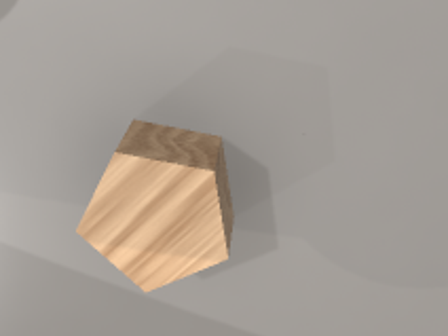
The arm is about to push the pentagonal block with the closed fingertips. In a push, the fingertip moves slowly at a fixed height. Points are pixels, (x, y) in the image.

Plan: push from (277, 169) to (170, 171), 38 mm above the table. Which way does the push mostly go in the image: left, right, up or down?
left

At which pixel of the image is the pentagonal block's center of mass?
(163, 202)

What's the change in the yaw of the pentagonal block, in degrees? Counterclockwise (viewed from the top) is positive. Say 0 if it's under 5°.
26
